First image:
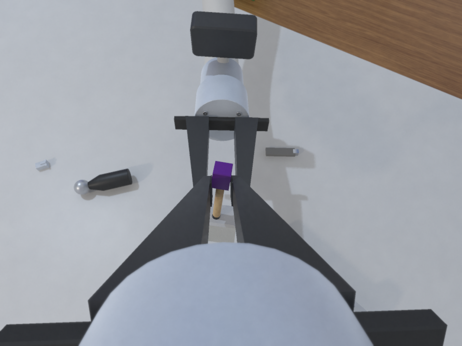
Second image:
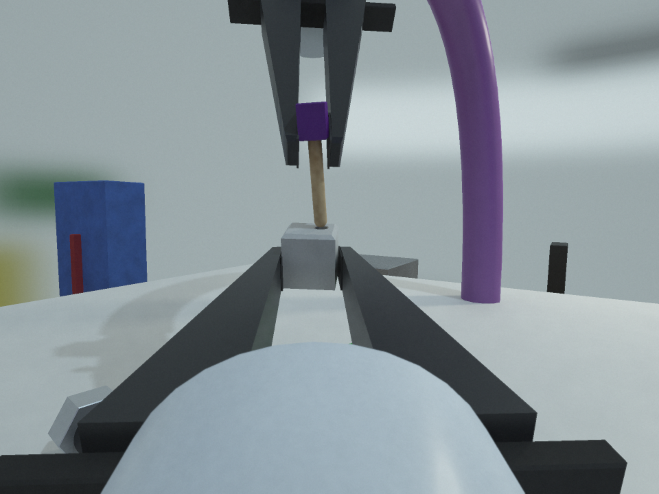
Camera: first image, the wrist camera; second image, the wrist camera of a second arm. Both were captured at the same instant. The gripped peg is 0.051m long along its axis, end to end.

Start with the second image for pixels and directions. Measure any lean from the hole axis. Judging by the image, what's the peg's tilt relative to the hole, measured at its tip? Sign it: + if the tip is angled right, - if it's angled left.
4°
